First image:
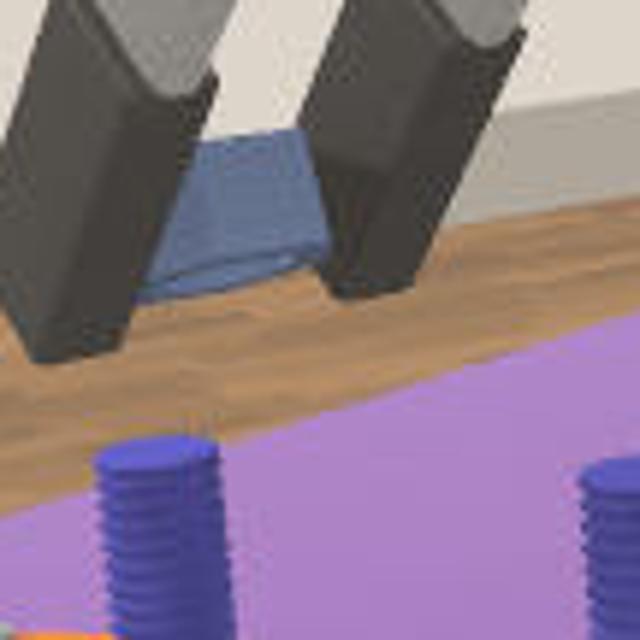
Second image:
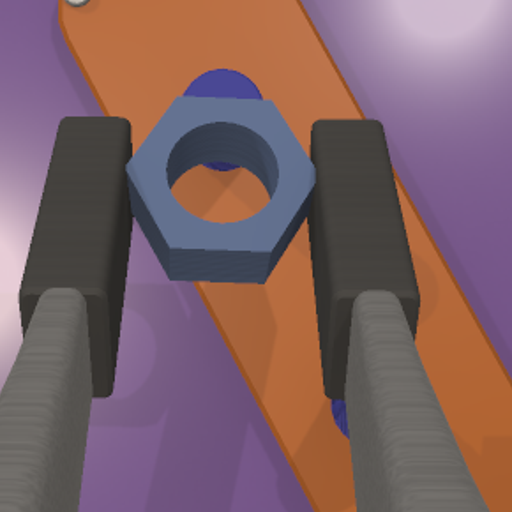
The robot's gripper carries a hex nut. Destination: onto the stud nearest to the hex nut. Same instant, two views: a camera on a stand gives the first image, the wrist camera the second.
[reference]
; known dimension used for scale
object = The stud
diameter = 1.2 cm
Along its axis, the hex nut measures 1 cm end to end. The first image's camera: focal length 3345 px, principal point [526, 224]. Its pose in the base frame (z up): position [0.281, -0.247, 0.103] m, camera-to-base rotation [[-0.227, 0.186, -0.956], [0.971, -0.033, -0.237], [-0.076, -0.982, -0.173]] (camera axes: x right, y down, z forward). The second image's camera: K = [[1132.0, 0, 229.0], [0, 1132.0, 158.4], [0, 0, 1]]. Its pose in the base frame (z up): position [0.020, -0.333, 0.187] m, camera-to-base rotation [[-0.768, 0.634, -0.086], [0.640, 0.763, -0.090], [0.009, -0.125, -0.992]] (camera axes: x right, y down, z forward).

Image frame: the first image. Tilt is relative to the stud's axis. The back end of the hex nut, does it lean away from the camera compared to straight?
Yes
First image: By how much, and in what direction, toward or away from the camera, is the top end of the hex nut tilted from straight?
18° away from the camera
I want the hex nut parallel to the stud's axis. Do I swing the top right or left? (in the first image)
right
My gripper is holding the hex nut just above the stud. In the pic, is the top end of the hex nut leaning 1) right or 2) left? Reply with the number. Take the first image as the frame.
2
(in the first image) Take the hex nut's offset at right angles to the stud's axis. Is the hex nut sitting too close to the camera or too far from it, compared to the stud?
Too close
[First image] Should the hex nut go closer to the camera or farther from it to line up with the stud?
Farther
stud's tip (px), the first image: [156, 450]
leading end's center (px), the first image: [222, 276]
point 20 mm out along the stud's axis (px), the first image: [135, 235]
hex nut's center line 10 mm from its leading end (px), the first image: [196, 165]
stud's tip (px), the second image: [222, 109]
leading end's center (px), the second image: [219, 208]
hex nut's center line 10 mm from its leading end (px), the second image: [222, 172]
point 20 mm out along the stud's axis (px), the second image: [223, 81]
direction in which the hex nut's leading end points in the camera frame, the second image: [-0.05, 0.45, 0.89]
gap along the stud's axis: 18 mm
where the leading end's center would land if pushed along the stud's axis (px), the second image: [219, 219]
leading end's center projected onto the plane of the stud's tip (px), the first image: [241, 477]
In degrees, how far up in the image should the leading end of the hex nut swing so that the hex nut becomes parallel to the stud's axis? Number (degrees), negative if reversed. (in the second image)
20
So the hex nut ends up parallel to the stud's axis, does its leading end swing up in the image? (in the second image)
yes
